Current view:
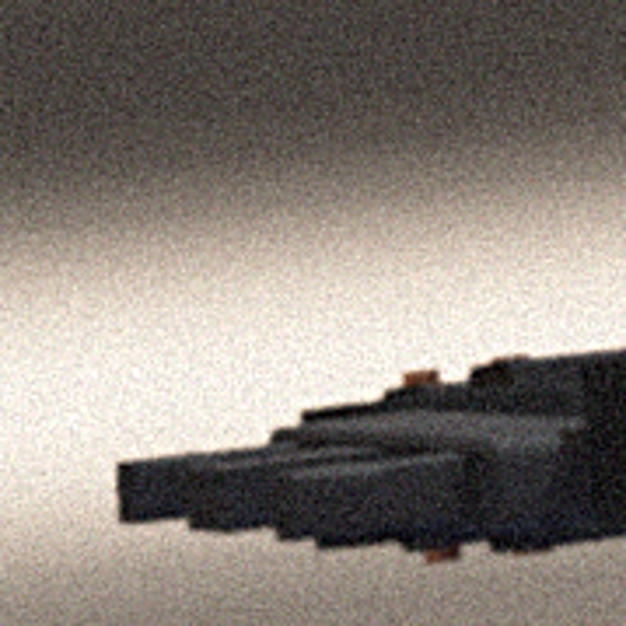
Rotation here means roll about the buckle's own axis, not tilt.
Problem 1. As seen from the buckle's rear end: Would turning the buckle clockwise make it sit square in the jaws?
yes
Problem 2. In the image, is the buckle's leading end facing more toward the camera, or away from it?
toward
